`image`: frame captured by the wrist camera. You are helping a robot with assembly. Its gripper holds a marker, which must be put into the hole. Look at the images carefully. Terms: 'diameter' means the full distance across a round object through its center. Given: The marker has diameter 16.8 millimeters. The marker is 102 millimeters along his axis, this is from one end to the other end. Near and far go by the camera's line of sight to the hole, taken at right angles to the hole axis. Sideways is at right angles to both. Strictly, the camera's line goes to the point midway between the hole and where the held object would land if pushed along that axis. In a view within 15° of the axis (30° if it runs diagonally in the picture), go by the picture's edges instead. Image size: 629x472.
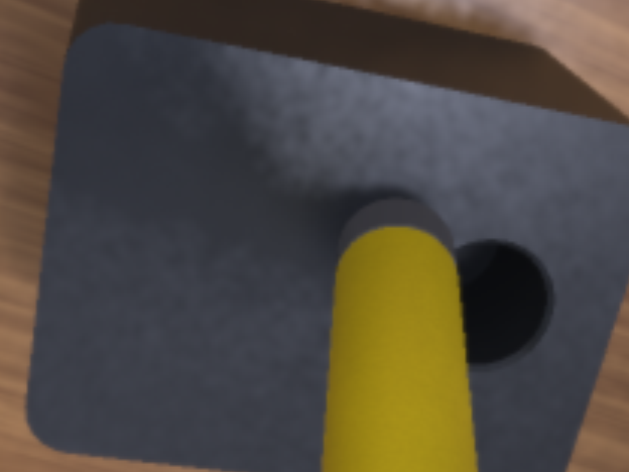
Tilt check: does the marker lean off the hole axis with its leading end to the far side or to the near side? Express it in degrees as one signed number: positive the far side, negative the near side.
0
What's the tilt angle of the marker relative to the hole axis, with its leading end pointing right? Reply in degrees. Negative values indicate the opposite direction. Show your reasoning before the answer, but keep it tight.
Leading end at (396, 250)
50 mm back along its center line: (399, 445)
If it were straight, that would be at (472, 409)
The difference has a component of 82.5 px left
At about 8.98 px/mm, that's 82.5 / 8.98 = 9.2 mm
Its back end leans asin(9.2 / 50) = 11° that way, so its leading end points right
So: 11
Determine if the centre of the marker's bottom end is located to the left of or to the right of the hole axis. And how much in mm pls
Left, 7.5 mm
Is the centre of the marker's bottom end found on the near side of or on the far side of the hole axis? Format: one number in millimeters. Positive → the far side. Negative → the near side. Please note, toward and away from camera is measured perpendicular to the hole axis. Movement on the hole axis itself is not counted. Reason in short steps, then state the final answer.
Leading end at (396, 250), hole at (485, 307)
Gap along the axis ≈ 2.7 mm
Pushed straight in, it lands at (393, 243)
Its miss has a component of 100.5 px to the near side
Scale that way ≈ 6.14 px/mm
Offset = 100.5 / 6.14 = 16.4 mm
So: -16.4
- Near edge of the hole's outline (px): (457, 254)
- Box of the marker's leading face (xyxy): [345, 202, 447, 295]
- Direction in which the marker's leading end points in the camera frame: [-0.01, -0.56, 0.83]
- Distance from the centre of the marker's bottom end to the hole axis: 18.0 mm
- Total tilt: 11 degrees
